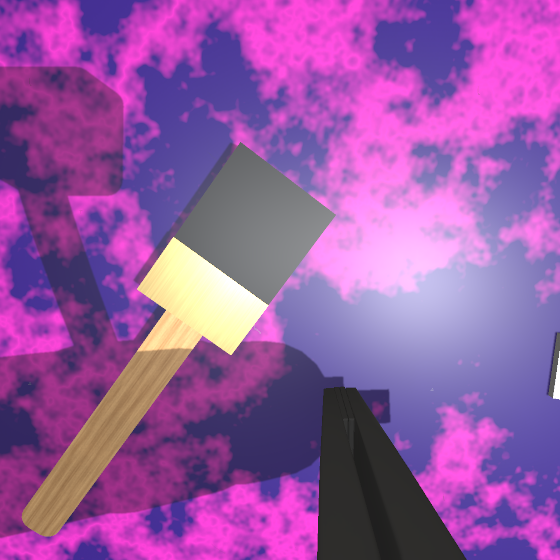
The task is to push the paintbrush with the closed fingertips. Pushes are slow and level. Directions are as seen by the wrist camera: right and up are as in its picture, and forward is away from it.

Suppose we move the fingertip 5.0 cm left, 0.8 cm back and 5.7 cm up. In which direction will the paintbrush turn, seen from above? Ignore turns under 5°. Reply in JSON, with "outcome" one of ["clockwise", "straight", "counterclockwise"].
{"outcome": "counterclockwise"}
